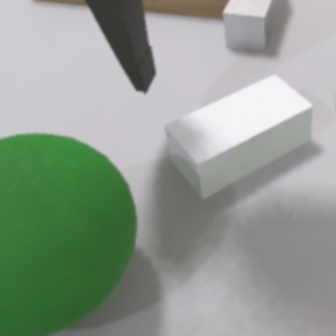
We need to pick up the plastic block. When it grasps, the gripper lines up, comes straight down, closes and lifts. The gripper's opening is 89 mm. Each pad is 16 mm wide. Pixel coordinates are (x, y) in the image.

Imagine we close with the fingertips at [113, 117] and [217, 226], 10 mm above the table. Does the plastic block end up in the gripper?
No.
